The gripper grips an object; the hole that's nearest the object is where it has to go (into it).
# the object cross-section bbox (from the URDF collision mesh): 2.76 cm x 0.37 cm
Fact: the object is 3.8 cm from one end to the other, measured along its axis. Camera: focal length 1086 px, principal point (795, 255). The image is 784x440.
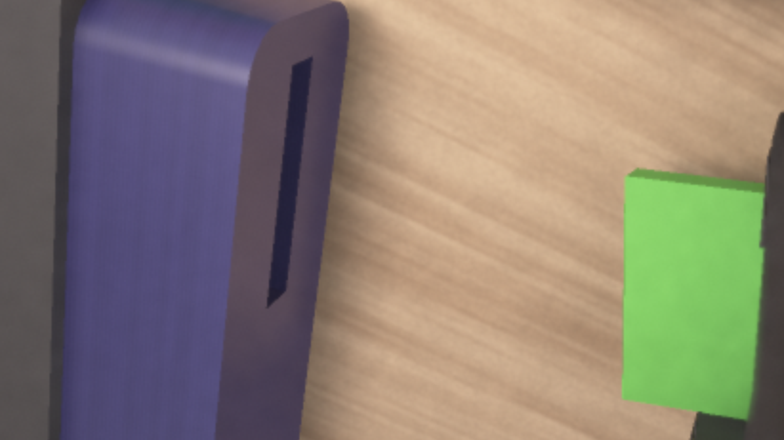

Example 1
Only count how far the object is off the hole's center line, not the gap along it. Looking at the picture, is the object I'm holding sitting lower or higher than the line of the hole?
lower
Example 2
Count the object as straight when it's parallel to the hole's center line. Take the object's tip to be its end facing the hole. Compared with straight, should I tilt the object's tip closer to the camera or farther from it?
Closer to the camera.
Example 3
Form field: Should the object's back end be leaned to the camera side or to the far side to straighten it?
The back end should be leaned 16.1° to the far side.
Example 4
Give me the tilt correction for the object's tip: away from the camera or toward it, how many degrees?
Toward the camera, 16.1°
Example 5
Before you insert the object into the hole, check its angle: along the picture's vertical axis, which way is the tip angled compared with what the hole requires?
Down
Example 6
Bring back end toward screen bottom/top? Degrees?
Toward screen bottom, 5.7°
